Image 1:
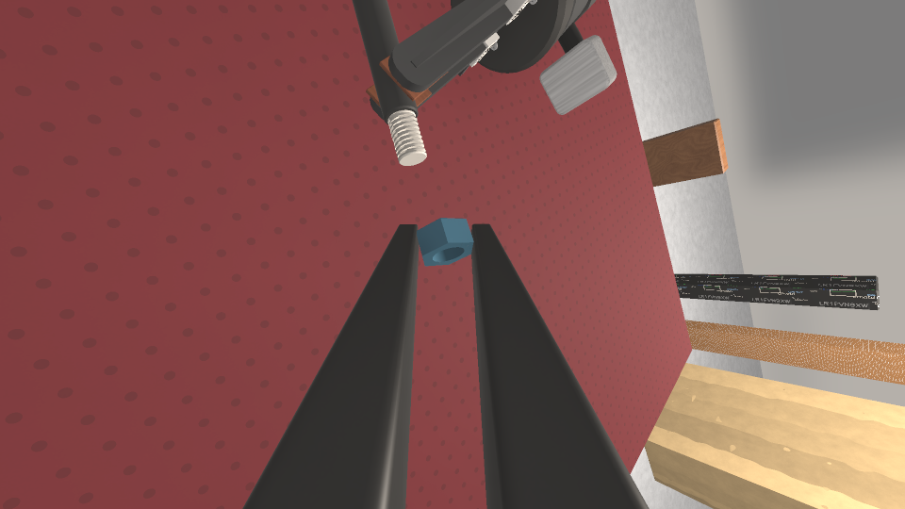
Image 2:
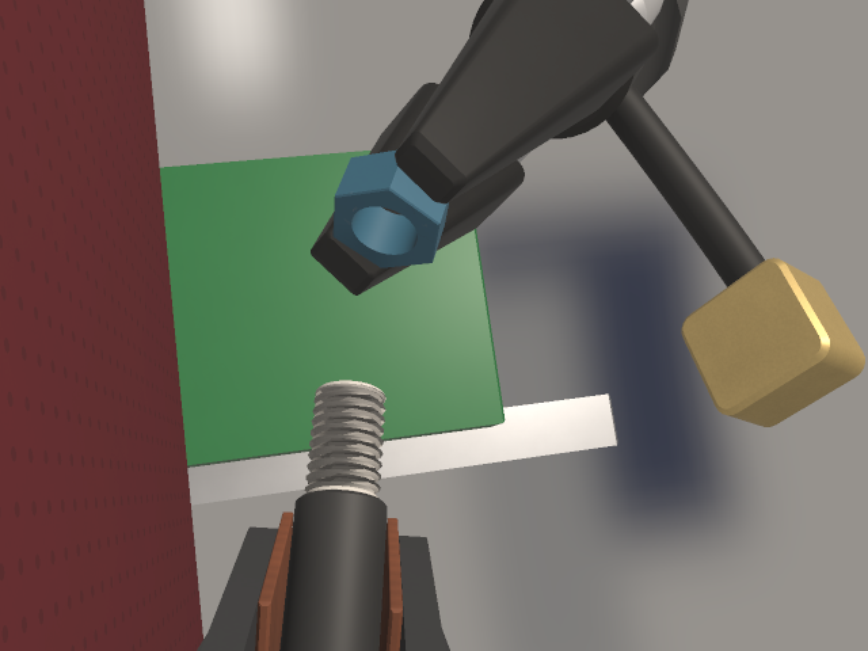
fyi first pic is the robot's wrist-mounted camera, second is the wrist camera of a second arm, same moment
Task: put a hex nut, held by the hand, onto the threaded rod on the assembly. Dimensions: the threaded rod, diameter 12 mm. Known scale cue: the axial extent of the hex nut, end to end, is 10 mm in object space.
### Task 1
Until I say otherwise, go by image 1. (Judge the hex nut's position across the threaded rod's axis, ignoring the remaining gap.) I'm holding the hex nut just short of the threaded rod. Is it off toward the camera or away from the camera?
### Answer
It's off toward the camera.

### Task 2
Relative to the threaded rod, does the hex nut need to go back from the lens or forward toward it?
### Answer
Back from the lens, 2.2 mm.

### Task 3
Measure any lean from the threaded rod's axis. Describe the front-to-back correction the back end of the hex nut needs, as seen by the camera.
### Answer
Leaning away from the camera
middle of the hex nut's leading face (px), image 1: [441, 230]
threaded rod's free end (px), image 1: [413, 159]
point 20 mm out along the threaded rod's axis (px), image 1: [425, 206]
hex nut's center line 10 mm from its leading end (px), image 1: [448, 254]
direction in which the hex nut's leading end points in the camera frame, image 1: [-0.27, -0.90, 0.35]
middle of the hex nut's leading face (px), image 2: [384, 231]
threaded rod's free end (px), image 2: [350, 393]
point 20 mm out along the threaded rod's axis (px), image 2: [359, 288]
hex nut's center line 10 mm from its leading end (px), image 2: [398, 192]
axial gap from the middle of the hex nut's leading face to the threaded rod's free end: 31.4 mm
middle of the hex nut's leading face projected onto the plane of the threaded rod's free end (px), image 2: [373, 391]
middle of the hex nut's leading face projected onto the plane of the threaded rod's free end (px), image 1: [420, 155]
